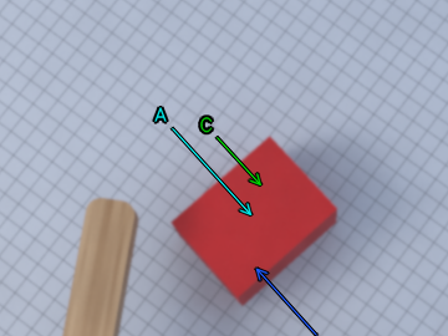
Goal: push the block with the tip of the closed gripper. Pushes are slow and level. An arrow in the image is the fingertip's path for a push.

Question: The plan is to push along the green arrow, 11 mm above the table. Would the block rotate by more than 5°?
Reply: Yes
